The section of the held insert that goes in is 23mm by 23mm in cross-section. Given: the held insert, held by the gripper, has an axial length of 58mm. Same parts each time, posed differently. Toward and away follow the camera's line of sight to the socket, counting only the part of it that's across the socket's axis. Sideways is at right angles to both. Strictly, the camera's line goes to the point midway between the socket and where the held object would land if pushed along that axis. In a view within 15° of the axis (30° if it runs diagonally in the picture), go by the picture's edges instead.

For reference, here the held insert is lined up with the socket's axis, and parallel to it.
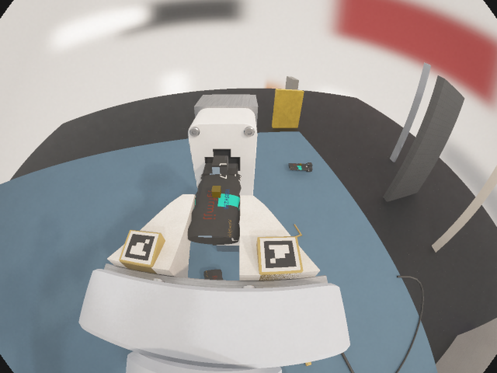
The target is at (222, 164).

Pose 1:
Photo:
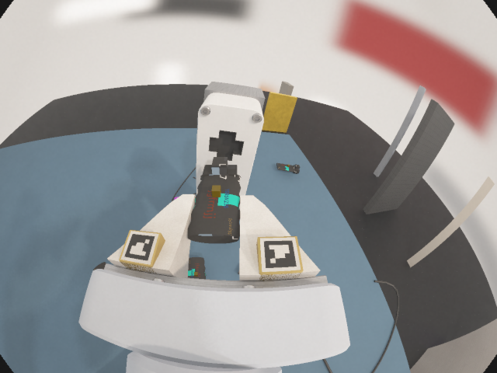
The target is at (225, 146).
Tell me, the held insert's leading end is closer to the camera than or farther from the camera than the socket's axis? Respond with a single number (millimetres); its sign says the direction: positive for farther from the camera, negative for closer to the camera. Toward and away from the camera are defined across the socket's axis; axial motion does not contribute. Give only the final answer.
9

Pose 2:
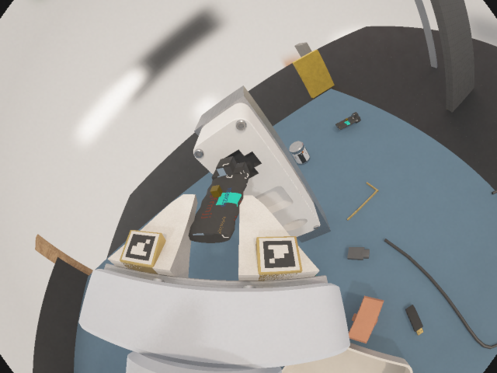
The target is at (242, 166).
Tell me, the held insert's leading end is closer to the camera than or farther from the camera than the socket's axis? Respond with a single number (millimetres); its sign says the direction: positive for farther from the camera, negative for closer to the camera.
1

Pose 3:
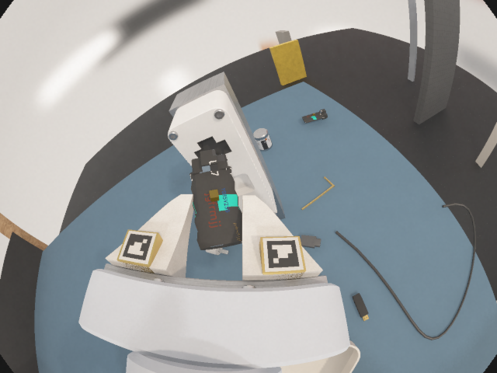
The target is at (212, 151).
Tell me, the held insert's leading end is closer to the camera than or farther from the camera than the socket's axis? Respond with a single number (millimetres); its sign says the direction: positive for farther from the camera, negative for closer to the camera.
-4

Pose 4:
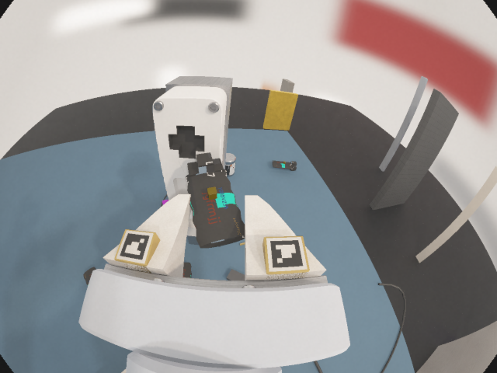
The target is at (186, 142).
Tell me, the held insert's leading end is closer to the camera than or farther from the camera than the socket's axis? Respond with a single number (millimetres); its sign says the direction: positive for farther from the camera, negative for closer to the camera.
8

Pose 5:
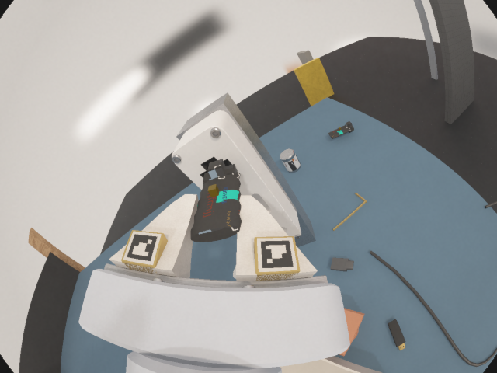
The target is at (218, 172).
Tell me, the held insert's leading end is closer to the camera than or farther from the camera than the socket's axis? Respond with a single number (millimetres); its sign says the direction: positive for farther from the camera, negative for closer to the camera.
-1

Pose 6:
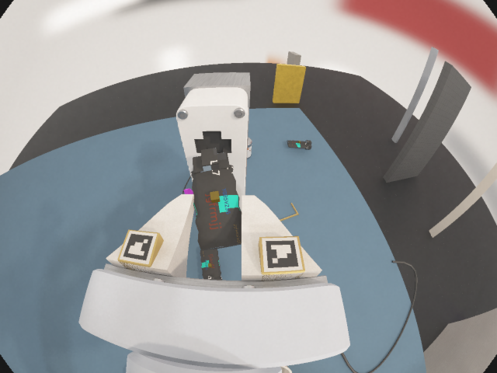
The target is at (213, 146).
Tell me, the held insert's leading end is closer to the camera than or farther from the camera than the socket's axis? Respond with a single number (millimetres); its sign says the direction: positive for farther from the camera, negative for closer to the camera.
0
